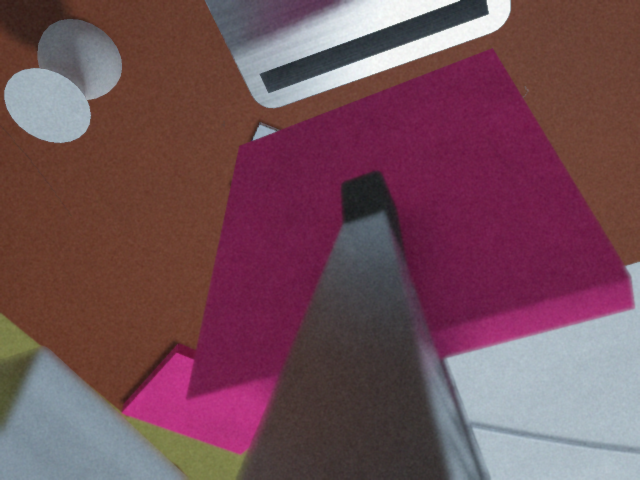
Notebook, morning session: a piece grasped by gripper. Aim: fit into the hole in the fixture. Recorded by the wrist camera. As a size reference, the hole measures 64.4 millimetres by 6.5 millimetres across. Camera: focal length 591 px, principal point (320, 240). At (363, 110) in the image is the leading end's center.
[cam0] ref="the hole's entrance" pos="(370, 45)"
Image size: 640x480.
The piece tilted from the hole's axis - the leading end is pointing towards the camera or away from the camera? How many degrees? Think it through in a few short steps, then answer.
If it were straight, the piece would be seen about 29° from end-on
It's seen about 27° from end-on
Its rear end leans 29 - 27 = 2° towards the camera, so its leading end points away from the camera
=> 2° away
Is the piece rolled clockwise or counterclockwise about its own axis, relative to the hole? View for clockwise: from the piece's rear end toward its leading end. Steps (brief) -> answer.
Across its leading end, its midline runs from (245, 155) to (495, 59)
Matched to the hole, that would run from (242, 150) to (496, 65)
So it's rolled about 3° counterclockwise
=> Counterclockwise
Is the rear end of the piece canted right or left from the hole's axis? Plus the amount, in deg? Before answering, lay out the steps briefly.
Leading end at (363, 110)
20 mm back along its center line: (368, 152)
If it were straight, that would be at (370, 155)
The difference has a component of 0.9 px left
At about 4.69 px/mm, that's 0.9 / 4.69 = 0.2 mm
Its rear end leans asin(0.2 / 20) = 1° that way, so its leading end points right
=> 1° left
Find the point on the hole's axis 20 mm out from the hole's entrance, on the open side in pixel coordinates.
(377, 77)
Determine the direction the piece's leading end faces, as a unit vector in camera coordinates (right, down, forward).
[0.00, -0.63, 0.78]
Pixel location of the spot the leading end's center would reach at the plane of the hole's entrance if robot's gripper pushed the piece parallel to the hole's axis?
(355, 57)
